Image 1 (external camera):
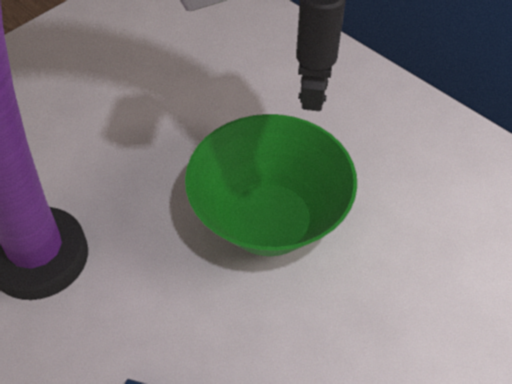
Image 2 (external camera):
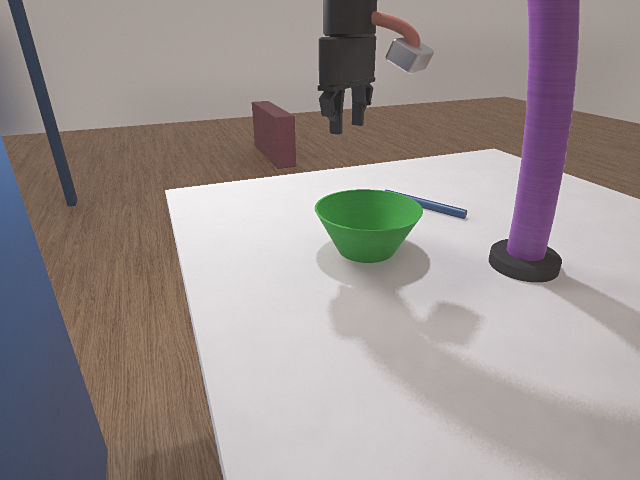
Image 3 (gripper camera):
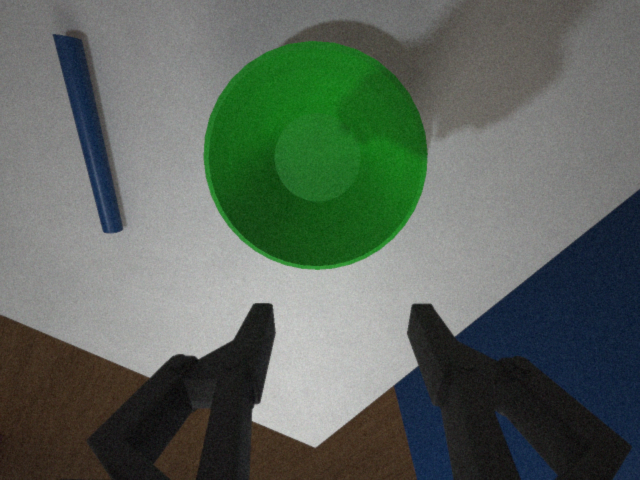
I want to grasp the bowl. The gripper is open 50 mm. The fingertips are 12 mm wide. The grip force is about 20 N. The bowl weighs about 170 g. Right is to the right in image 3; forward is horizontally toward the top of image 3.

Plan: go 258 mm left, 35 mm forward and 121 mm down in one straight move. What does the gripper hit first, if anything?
Nothing
